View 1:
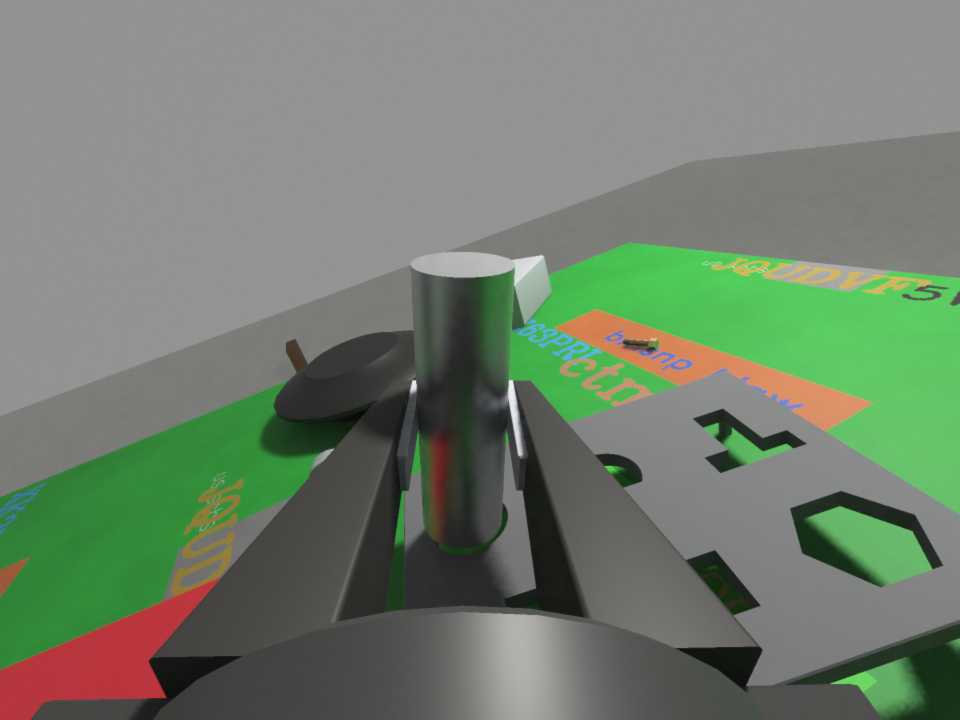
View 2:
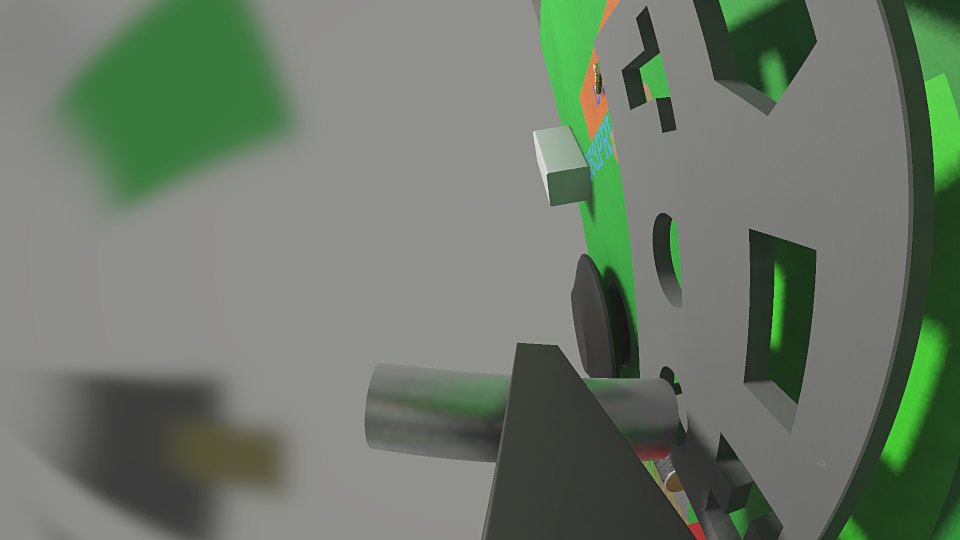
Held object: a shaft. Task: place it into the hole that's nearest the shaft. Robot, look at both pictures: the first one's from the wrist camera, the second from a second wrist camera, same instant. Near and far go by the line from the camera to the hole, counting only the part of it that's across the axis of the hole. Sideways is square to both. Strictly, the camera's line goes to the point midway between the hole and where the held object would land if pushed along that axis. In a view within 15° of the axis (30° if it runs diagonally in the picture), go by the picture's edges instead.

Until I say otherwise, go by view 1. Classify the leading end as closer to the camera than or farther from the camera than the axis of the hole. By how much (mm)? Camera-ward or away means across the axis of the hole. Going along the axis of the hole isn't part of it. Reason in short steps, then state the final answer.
View 1: leading end at (462, 517), hole at (470, 522)
View 2: leading end at (657, 419), hole at (672, 406)
Let g be the gap along the axis, d the offset away from view 1's camera, and s the offset to the right in view 1
s ≈ -1.7 mm
In view 1 it looks 2.4 mm out along the axis: 0.74 g + 0.67 d = 2.4
In view 2 it looks 5.0 mm out along the axis: 0.96 g + 0.25 d - 0.16 s = 5.0
Solving: g = 5.6 mm, d = -2.6 mm
Answer: 2.6 mm closer
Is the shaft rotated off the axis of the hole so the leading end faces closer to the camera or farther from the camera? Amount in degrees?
6° farther
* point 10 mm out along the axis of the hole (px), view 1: (461, 500)
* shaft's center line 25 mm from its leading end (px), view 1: (462, 454)
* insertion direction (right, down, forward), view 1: [0.27, 0.87, 0.41]
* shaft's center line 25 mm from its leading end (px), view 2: (580, 421)
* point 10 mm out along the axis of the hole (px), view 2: (641, 413)
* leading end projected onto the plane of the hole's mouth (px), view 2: (674, 414)
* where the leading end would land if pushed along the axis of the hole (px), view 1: (467, 529)
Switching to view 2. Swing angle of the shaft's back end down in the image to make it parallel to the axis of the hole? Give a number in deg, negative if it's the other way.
10
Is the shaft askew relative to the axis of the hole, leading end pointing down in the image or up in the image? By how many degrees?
10° down
